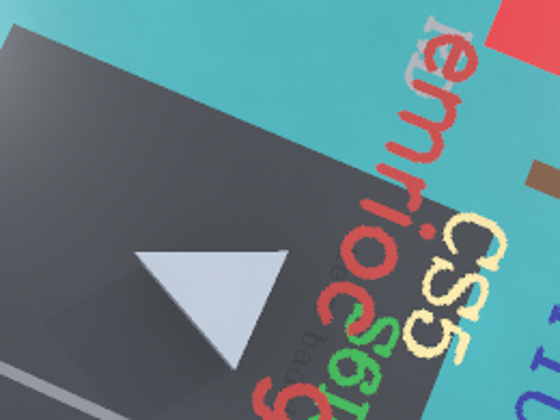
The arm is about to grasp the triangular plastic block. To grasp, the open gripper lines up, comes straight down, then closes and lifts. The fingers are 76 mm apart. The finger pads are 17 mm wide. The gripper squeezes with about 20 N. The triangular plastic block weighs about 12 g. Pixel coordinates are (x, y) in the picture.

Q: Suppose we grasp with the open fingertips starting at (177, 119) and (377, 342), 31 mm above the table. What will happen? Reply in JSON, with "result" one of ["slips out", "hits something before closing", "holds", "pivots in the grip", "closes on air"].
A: {"result": "closes on air"}
